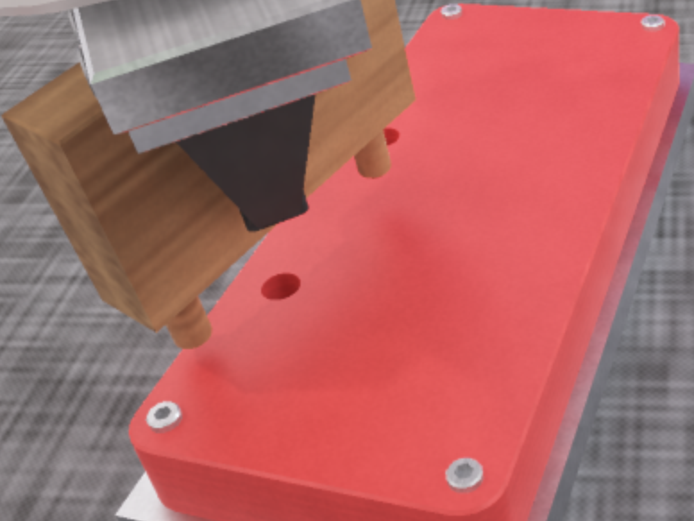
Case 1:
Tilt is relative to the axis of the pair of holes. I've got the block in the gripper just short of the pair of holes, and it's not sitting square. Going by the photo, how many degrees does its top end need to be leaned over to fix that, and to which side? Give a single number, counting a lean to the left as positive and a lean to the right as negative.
-2°

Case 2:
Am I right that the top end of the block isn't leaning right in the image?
Yes

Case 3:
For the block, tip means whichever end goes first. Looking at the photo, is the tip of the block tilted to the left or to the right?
To the right.

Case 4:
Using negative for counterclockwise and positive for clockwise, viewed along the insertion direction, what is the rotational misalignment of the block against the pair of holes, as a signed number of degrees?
+18°

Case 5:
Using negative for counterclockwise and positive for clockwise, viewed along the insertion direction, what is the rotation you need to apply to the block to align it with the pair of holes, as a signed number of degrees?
-18°

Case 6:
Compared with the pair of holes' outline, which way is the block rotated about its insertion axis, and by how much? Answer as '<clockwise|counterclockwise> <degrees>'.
clockwise 18

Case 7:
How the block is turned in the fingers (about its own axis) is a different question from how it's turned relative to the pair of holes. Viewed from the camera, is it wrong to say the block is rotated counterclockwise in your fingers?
No

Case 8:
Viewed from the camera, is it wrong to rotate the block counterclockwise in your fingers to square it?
Yes

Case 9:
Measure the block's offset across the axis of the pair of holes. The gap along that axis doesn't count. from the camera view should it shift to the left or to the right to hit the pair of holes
to the right

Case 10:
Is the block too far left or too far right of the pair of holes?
left

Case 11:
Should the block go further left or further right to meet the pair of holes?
right

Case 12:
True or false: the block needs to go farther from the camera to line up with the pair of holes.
True

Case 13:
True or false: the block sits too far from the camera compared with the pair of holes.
False

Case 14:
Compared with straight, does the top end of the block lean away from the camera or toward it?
toward

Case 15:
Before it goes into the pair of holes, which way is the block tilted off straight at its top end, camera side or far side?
Camera side

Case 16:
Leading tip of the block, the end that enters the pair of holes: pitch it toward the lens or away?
Toward the lens
